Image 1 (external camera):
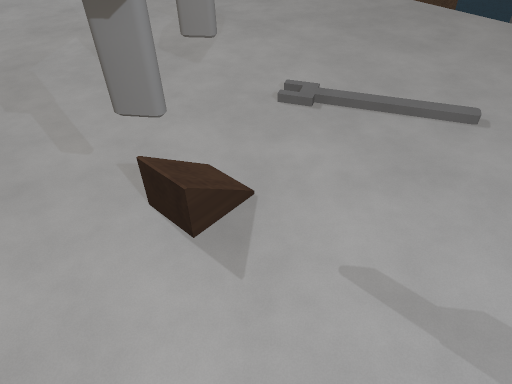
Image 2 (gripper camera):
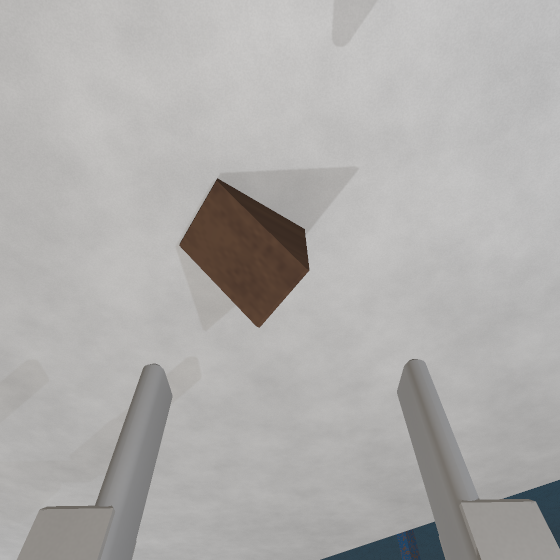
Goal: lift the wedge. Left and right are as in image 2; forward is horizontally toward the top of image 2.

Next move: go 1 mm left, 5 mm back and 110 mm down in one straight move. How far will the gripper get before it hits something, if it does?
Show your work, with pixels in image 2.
Path of the gripper's tip: (284, 377) to (279, 227)
Height above the table: 100 mm to -10 mm
After 88 mm, a finger hits the wedge at (204, 260).
Answer: About 88 mm
